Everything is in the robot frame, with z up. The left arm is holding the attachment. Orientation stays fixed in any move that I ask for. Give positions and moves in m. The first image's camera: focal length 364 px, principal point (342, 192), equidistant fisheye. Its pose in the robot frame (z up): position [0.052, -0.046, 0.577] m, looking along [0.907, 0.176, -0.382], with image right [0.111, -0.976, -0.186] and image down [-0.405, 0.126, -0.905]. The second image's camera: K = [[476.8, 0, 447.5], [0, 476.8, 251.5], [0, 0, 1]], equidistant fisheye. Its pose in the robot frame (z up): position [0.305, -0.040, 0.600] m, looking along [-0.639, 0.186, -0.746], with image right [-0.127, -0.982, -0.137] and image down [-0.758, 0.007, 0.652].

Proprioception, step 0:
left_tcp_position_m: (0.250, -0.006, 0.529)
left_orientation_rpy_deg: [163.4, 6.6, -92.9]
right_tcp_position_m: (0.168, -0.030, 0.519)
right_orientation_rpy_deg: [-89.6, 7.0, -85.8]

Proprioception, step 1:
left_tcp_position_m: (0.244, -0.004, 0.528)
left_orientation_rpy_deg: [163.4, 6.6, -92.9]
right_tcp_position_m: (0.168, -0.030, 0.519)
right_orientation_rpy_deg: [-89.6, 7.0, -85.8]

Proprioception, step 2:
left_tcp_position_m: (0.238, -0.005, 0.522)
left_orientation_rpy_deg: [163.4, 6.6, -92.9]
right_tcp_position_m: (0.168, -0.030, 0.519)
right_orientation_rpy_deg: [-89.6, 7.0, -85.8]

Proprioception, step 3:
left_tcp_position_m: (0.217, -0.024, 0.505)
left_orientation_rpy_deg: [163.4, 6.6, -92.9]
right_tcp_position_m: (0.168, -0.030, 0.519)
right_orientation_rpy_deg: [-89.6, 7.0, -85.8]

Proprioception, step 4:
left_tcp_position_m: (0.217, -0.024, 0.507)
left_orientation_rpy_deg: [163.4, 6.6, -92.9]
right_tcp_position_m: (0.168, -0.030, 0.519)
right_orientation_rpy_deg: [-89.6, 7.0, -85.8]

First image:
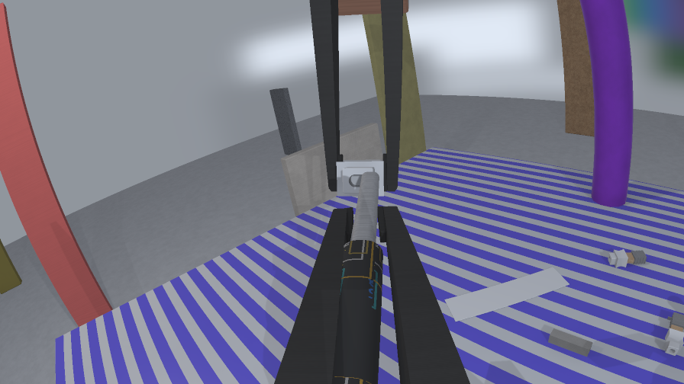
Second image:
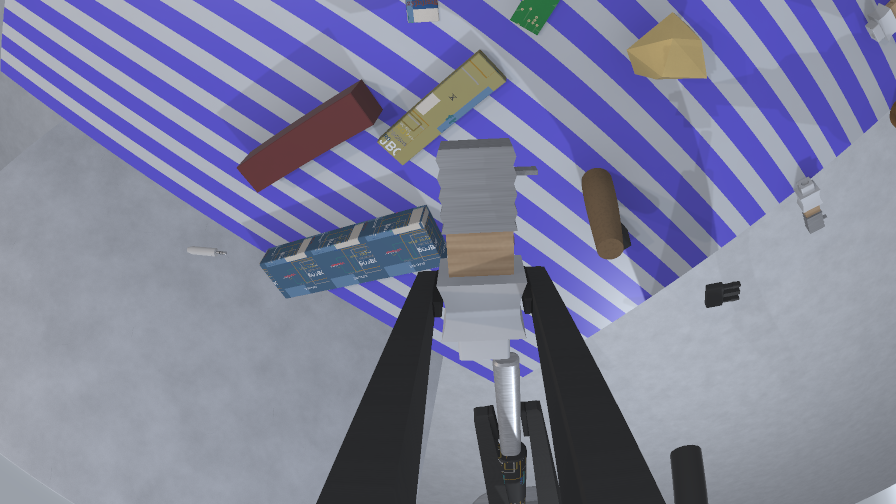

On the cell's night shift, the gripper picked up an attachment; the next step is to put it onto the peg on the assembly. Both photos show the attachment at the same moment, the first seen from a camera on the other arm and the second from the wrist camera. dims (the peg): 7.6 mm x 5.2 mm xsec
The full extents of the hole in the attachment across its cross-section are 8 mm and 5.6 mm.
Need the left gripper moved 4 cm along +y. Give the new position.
(0.217, 0.016, 0.507)
